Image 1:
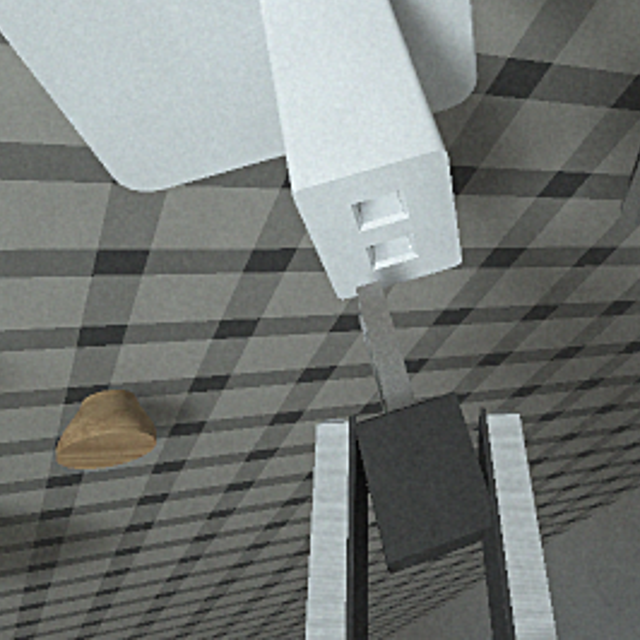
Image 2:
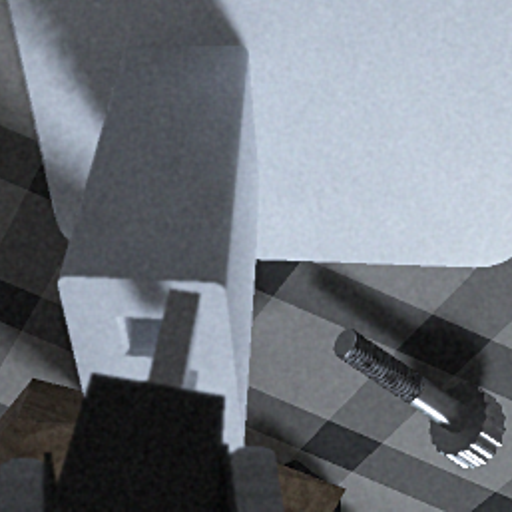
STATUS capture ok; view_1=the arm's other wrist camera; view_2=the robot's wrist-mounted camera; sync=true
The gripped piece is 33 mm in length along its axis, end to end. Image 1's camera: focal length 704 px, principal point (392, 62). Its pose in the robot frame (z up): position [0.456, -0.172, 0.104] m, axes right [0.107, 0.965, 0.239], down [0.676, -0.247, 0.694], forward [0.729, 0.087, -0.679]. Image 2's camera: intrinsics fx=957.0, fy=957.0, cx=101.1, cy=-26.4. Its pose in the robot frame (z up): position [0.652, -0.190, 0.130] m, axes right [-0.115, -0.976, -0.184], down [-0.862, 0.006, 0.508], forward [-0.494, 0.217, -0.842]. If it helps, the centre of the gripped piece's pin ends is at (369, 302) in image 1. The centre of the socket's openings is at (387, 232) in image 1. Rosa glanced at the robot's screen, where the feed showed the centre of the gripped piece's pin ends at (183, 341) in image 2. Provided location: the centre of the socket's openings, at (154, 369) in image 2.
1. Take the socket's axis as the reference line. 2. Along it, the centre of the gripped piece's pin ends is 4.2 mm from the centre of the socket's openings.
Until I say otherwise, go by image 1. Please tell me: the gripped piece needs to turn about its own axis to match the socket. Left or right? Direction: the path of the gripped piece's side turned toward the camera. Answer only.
left
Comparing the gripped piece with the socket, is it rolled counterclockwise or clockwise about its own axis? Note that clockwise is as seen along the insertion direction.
clockwise
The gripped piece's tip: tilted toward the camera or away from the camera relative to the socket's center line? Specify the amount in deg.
toward, 7°
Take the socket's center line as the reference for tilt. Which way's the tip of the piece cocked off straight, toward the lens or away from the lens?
Toward
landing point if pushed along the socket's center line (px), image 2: (187, 312)
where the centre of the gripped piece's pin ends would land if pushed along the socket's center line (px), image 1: (363, 277)
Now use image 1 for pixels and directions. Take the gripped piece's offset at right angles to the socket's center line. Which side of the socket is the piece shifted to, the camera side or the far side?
The far side, 11.1 mm.
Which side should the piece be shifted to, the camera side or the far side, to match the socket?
The camera side, 11.1 mm.
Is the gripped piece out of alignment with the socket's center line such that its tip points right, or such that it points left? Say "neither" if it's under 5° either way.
neither
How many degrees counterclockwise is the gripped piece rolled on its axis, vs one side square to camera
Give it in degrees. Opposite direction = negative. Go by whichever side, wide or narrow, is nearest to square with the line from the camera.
-4
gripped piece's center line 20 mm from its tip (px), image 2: (152, 491)
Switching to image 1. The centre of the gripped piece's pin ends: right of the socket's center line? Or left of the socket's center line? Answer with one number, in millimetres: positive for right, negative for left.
-5.0
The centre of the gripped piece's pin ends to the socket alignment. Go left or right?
right
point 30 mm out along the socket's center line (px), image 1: (447, 454)
